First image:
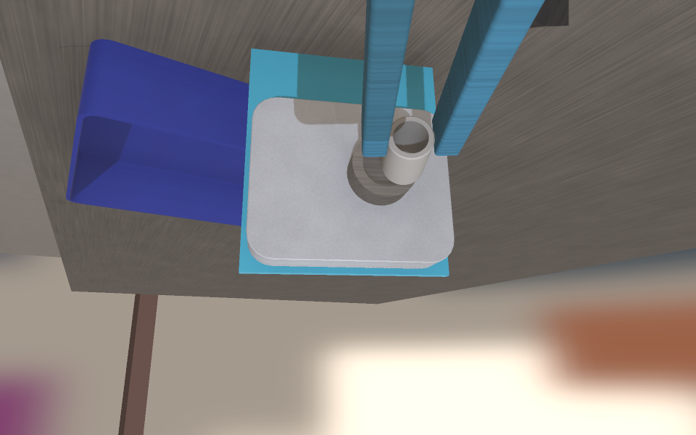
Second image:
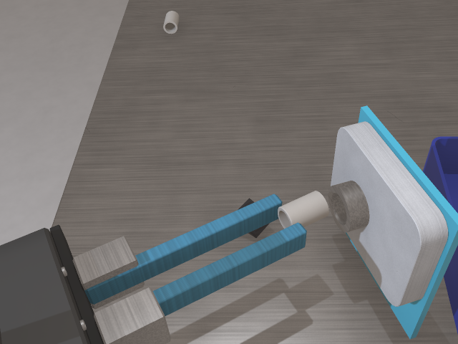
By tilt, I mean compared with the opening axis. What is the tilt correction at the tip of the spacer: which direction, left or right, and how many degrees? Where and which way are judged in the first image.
Left, 11°
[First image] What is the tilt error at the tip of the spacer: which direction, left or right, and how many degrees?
Right, 11°
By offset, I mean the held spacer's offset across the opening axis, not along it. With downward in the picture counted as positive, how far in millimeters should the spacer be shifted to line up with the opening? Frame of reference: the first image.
-4.9 mm
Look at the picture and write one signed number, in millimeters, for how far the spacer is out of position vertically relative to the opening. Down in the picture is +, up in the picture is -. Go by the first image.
+4.9 mm
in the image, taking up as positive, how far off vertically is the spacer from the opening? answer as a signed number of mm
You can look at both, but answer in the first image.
-4.9 mm
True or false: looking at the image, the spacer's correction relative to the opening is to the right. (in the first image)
False
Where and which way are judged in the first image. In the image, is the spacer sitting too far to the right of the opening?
Yes
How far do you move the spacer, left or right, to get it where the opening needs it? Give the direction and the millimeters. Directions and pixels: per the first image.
4.0 mm left
